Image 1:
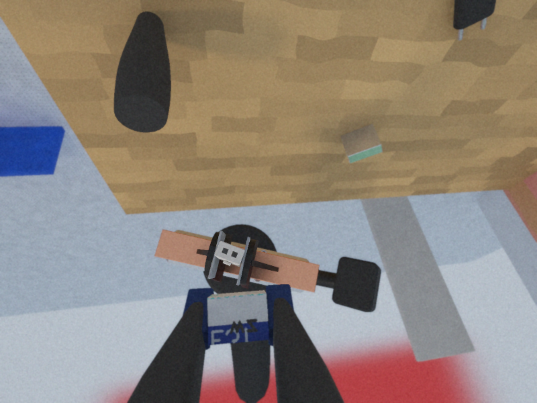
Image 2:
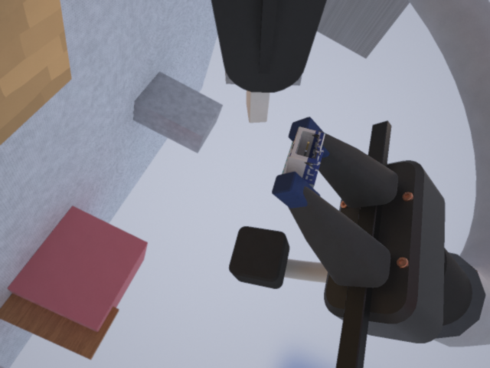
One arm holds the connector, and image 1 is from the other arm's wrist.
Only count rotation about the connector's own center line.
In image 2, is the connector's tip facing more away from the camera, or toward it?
away

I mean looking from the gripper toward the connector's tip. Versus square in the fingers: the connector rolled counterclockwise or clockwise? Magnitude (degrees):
7.4° counterclockwise

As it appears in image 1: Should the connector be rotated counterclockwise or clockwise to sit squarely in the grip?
counterclockwise

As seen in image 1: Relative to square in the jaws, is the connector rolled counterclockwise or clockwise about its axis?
clockwise
